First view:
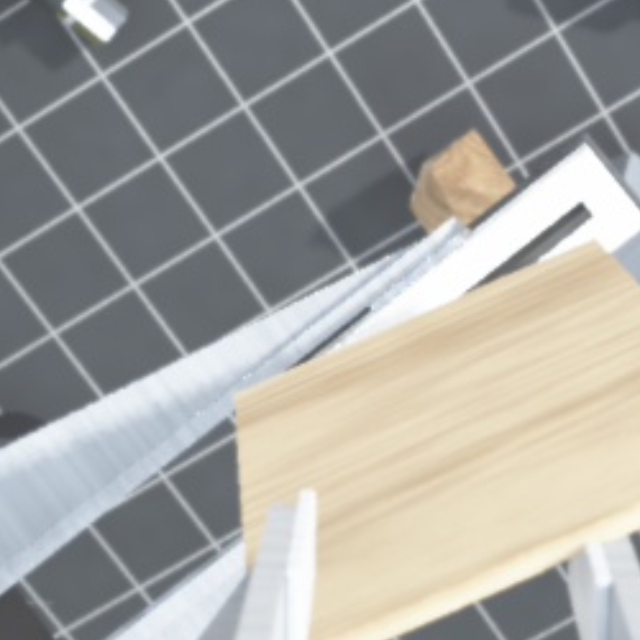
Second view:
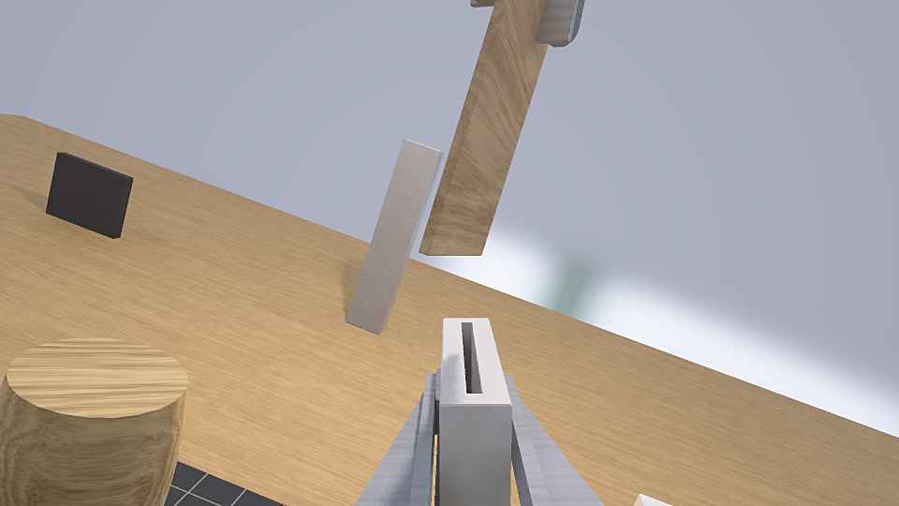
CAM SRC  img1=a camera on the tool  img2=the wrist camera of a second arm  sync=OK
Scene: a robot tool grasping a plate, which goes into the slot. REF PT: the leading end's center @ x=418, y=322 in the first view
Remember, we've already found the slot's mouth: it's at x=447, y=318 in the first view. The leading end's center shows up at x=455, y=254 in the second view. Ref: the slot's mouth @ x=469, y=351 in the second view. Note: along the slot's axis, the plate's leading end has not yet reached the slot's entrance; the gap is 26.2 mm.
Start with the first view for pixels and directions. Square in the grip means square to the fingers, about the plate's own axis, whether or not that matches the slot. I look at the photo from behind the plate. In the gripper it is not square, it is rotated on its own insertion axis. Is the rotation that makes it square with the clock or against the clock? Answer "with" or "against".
with

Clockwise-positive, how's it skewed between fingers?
-23°

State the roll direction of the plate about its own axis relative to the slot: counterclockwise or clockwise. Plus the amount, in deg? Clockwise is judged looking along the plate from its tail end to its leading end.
clockwise, 16 degrees

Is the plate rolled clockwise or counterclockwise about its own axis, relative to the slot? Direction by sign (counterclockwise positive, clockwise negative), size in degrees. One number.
-16

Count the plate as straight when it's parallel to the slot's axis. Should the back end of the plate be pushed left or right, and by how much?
Left, 14°

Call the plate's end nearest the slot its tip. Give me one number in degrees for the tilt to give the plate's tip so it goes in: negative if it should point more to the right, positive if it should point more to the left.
-14°

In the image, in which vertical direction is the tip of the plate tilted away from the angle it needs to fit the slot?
Up

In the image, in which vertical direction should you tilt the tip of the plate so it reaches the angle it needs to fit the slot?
Down

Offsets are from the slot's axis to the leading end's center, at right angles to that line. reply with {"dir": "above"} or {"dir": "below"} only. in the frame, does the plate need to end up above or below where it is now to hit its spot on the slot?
{"dir": "below"}

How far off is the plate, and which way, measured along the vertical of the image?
3.2 mm toward the top
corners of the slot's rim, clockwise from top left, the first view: x=303, y=417, x=581, y=200, x=594, y=217, x=316, y=433
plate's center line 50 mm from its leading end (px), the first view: x=482, y=472
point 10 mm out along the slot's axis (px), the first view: x=442, y=327
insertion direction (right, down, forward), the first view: [0.12, -0.02, 0.99]
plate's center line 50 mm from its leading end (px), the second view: x=513, y=69
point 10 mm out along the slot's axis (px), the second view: x=469, y=314
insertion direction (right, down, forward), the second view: [0.00, 0.99, 0.14]
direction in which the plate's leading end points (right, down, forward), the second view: [-0.30, 0.95, 0.07]
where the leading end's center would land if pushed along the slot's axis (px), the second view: x=455, y=350
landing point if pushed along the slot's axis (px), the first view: x=434, y=298

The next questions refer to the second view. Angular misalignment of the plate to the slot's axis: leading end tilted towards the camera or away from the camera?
towards

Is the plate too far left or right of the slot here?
left

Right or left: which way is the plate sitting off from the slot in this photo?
left
